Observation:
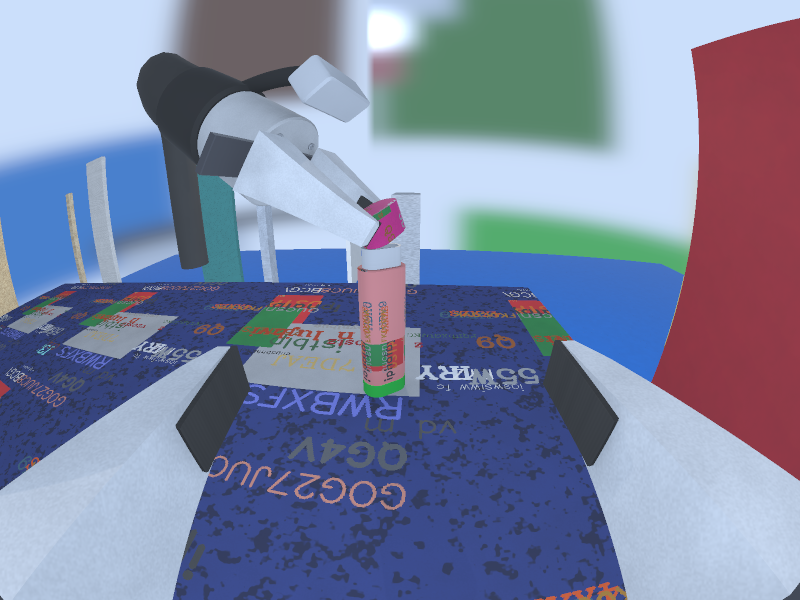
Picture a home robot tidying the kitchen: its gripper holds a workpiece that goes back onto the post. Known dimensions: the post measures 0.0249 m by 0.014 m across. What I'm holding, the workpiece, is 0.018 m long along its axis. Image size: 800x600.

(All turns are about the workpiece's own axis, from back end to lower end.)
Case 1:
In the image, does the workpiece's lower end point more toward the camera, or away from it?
Away
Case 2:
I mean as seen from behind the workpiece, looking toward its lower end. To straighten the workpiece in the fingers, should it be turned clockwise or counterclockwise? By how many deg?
Counterclockwise, 23°
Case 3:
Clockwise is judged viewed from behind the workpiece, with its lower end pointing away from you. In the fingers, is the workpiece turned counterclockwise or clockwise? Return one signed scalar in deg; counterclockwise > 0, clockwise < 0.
-23
